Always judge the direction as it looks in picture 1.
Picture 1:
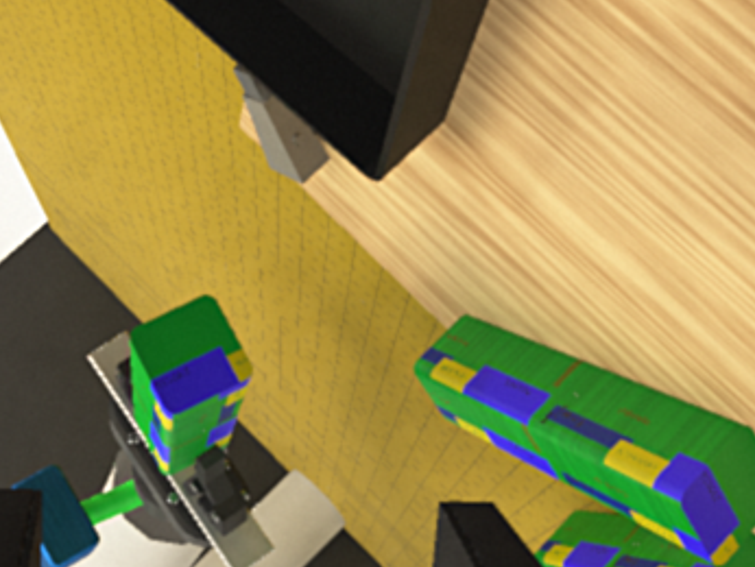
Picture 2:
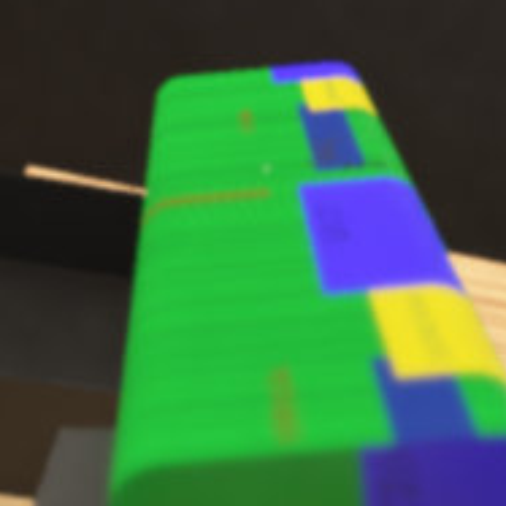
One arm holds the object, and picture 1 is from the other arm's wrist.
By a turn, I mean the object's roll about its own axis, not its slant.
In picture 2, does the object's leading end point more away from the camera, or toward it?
Away

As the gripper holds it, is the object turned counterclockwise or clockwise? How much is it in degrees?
Clockwise, 7 degrees

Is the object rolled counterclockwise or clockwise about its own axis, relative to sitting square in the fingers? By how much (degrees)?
Clockwise, 7 degrees
